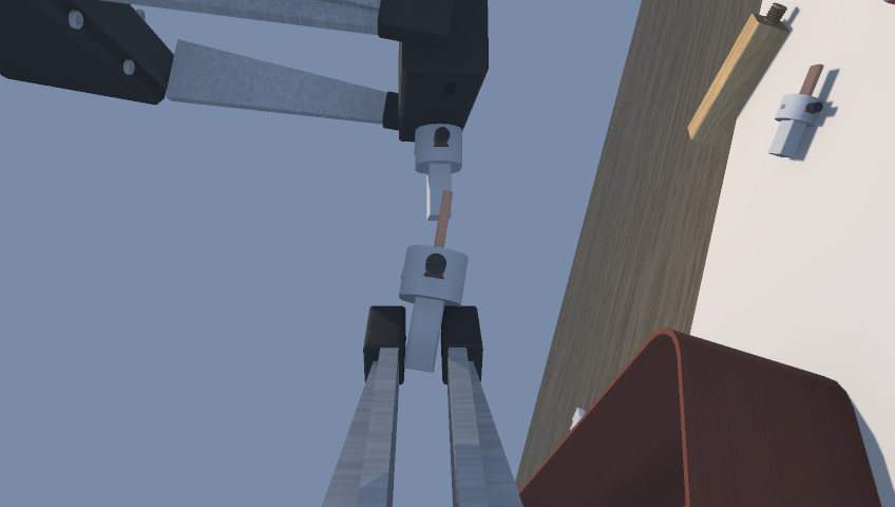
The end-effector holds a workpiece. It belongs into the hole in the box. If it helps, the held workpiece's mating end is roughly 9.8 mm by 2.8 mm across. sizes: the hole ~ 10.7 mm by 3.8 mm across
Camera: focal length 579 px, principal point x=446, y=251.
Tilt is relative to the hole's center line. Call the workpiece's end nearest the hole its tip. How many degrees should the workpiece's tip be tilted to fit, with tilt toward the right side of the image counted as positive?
-10°
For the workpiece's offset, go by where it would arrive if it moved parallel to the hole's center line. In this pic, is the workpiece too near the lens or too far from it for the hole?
Too near
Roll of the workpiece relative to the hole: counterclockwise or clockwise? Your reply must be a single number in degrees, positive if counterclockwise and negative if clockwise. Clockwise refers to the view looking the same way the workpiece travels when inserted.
3
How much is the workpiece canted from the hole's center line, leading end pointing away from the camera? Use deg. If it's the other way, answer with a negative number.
8
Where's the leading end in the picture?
x=447, y=195
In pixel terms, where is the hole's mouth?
x=450, y=89
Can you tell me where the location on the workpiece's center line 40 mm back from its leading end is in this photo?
x=424, y=335
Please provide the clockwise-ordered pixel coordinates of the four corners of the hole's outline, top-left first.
x=445, y=82, x=458, y=82, x=454, y=95, x=442, y=95
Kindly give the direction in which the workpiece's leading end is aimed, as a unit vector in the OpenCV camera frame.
[0.16, -0.96, 0.21]
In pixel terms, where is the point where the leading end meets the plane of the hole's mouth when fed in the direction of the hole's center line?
x=446, y=86
